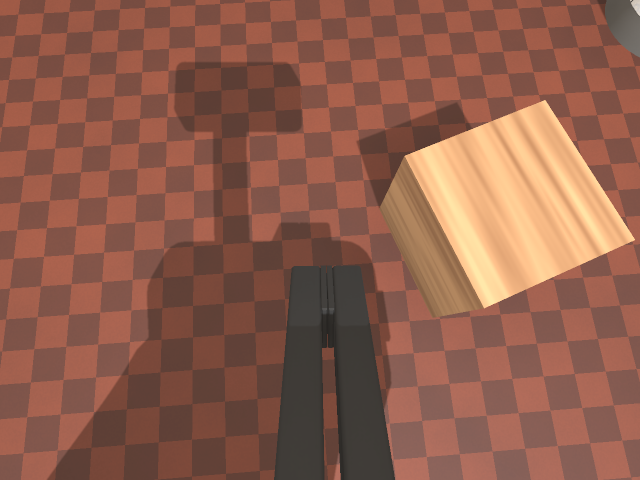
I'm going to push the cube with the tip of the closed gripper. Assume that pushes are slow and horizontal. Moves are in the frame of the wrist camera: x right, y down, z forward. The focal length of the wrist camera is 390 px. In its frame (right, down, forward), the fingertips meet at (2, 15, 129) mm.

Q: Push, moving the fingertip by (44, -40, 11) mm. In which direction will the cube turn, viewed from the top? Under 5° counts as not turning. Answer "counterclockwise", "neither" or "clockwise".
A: clockwise

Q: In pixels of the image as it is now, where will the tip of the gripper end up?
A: (448, 168)
